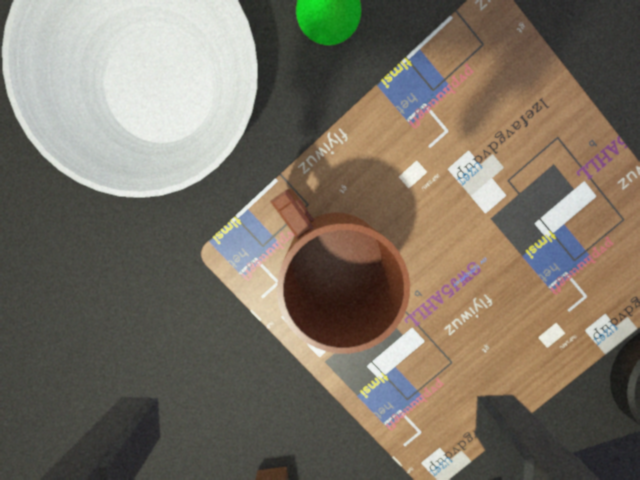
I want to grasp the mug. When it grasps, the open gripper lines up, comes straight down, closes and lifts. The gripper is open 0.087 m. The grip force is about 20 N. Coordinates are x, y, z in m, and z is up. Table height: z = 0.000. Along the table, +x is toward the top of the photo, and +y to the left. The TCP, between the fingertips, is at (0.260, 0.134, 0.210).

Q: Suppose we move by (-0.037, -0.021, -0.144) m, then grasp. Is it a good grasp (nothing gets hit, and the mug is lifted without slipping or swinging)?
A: No.

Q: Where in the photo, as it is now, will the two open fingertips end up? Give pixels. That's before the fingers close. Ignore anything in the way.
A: (282, 341) and (417, 340)
